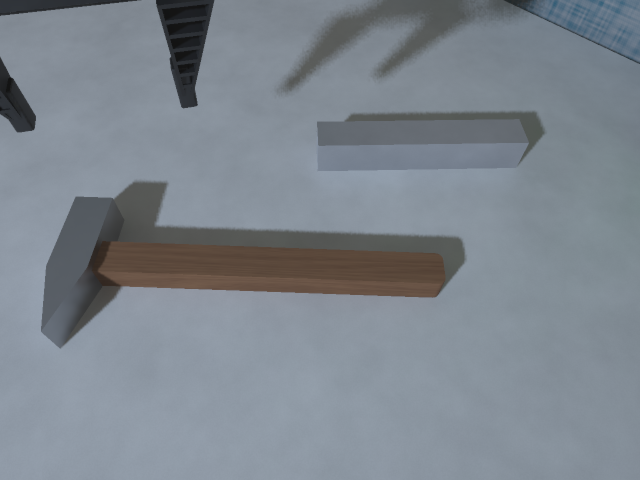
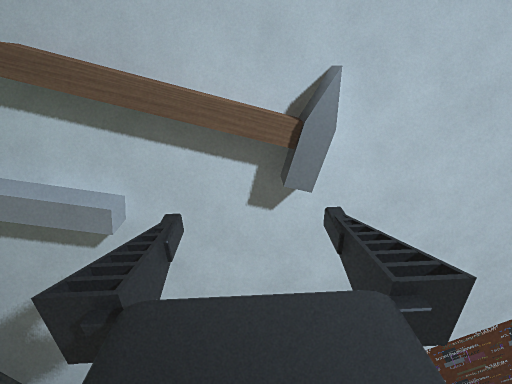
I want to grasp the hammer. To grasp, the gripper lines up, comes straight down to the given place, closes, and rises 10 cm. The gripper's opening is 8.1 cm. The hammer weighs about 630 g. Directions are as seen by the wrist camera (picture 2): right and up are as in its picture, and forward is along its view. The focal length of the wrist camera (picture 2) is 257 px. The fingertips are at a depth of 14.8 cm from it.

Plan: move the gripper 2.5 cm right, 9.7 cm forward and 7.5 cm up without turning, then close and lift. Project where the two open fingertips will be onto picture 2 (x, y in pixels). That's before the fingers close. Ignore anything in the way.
(237, 131) and (322, 128)

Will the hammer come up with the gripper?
No.

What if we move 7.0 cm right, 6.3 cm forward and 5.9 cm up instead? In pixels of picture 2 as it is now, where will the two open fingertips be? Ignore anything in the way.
(290, 141) and (388, 137)

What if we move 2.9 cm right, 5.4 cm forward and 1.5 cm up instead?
(239, 195) and (342, 191)

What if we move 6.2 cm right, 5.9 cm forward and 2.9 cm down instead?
(280, 249) and (380, 245)

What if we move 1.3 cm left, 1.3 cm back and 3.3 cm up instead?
(151, 162) and (306, 156)
